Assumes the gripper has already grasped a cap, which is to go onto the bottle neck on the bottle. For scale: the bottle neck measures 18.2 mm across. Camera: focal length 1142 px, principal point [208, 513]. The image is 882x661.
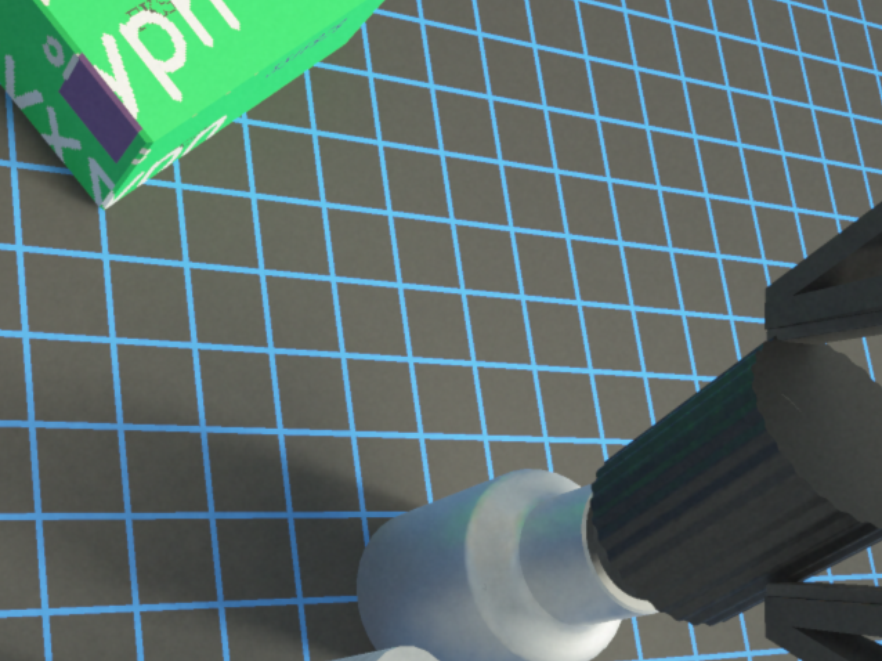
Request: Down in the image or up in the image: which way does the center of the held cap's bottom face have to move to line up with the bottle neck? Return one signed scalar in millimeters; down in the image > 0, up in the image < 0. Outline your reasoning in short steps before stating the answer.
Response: Leading end at [670, 535], bottle neck at [638, 543]
Gap along the axis ≈ 5.1 mm
Pushed straight on, it lands at [639, 544]
Its miss has a component of 1.0 px down in the image
Scale that way ≈ 7.87 px/mm
Offset = 1.0 / 7.87 = 0.1 mm
So: -0.1

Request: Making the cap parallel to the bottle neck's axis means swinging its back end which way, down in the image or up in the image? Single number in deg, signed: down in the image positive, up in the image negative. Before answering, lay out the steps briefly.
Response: Leading end at [670, 535]
20 mm back along its center line: [798, 454]
If it were straight, that would be at [812, 498]
The difference has a component of 45.8 px up in the image
At about 9.2 px/mm, that's 45.8 / 9.2 = 5.0 mm
Its back end leans asin(5.0 / 20) = 14° that way, so its leading end points down in the image
So: 14

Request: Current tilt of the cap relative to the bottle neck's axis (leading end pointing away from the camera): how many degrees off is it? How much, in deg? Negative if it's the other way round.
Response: -3

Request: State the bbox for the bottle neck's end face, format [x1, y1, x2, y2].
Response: [583, 474, 691, 613]

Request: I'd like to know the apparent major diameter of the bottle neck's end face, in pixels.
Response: 143 px

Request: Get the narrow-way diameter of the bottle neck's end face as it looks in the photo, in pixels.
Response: 102 px

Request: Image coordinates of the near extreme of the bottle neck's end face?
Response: [587, 556]

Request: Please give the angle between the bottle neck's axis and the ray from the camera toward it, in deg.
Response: 47°

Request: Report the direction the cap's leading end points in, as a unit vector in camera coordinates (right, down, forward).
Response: [-0.39, 0.46, 0.80]

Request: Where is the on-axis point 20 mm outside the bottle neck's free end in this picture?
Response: [771, 507]

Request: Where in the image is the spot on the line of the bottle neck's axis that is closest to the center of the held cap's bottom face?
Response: [669, 534]

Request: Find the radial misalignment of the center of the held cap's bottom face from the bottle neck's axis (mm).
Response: 0.1 mm

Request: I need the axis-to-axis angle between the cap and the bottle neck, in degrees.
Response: 15°
